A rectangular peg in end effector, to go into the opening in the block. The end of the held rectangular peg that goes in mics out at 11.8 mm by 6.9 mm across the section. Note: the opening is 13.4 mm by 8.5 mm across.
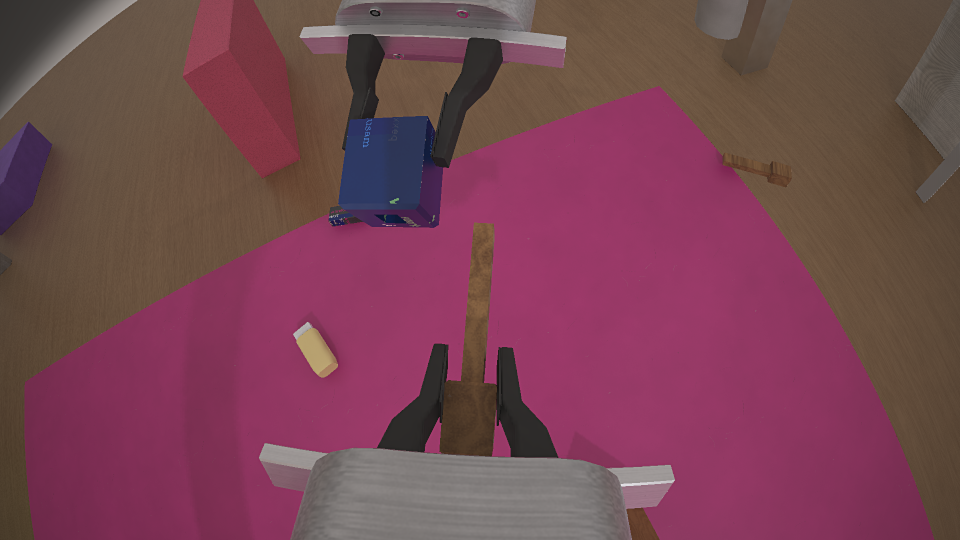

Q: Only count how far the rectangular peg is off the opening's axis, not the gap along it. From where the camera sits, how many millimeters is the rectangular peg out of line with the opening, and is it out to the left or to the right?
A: 33.1 mm, to the right

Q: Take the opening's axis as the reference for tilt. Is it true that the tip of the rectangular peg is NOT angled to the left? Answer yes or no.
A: yes

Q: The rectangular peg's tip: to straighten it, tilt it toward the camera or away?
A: Toward, by 8°.

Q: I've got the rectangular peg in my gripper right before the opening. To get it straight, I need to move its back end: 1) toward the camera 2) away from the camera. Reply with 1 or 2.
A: 2

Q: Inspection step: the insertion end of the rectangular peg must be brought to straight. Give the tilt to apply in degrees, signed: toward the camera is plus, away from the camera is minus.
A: 8°
